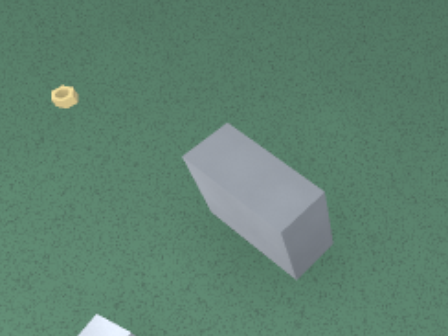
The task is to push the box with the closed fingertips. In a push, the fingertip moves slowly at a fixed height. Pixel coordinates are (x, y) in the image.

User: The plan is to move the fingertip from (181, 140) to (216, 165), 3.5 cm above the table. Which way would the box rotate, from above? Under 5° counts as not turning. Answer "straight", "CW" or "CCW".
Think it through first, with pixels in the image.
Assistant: In the image, it goes mostly right.
The center of mass is at (262, 203). Projected to the push's height, it's at (259, 193).
The push's line passes through the center of mass.
Pushing right, through the center of mass, slides it with almost no turn.
Answer: straight
